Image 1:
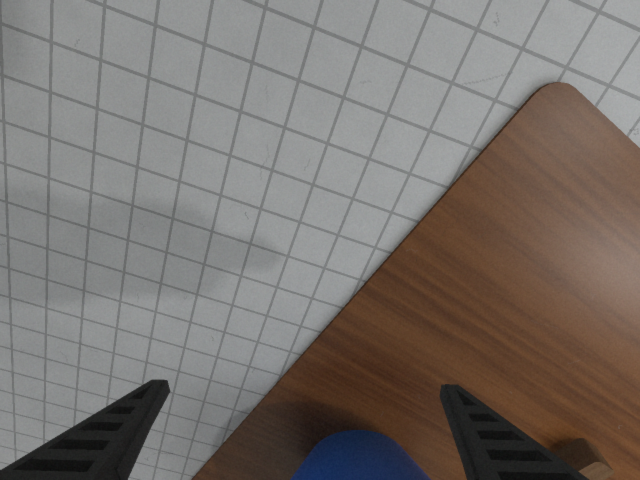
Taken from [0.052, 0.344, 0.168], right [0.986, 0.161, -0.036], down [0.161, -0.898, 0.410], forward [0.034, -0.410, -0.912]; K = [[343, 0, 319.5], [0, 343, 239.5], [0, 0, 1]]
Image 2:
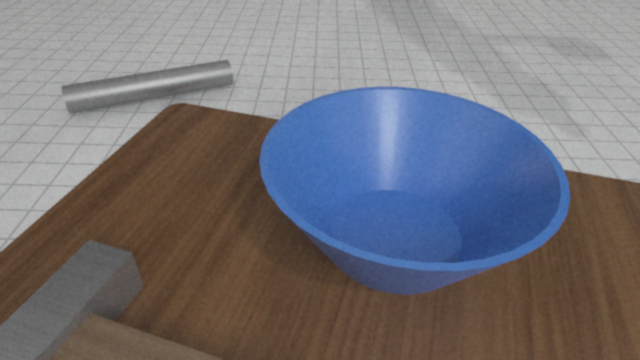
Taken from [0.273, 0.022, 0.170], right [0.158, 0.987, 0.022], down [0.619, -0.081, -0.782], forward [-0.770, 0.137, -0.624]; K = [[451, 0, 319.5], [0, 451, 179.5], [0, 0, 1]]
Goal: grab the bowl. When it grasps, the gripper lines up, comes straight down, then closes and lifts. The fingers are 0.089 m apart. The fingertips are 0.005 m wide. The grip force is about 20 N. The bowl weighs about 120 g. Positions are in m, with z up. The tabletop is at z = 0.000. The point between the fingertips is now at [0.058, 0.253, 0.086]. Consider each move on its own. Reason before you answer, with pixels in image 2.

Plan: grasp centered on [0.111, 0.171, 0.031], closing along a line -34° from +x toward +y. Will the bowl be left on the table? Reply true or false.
Open fingertips: [547, 226] and [555, 129]
Their height above the table: 0.031 m
Way in: a finger hits the bowl at [567, 192].
Answer: true

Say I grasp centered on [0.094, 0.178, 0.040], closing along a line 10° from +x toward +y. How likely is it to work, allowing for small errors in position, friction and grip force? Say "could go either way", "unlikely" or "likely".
Open fingertips: [498, 99] and [617, 188]
Their height above the table: 0.040 m
Way in: clear.
Between the pads: nothing. They close 0.020 m to the side of it.
Answer: unlikely
